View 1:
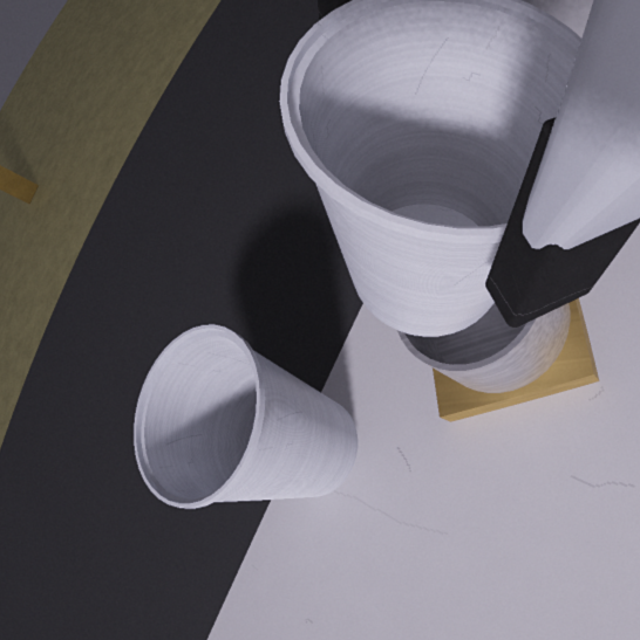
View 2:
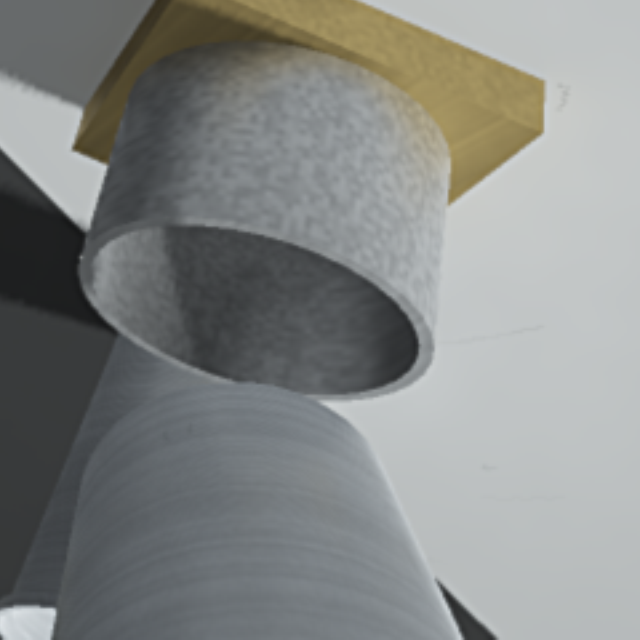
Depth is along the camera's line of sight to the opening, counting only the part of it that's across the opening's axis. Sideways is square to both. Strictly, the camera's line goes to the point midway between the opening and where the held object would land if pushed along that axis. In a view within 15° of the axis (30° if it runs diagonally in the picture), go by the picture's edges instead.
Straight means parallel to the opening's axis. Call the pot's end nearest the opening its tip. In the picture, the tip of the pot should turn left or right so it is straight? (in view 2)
right
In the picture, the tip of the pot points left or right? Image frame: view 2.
left
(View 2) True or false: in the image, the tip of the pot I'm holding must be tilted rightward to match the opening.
True
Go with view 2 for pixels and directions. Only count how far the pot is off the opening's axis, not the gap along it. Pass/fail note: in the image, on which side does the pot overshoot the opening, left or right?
Right
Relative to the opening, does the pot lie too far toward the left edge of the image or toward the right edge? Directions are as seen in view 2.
It lies too far toward the right edge.
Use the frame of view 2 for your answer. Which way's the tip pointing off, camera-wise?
Away from the camera.
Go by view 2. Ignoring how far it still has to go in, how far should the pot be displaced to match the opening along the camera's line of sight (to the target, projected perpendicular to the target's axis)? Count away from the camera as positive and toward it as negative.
-1.1 mm
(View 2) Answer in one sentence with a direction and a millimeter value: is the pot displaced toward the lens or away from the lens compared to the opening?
It is displaced 1.1 mm away from the lens.
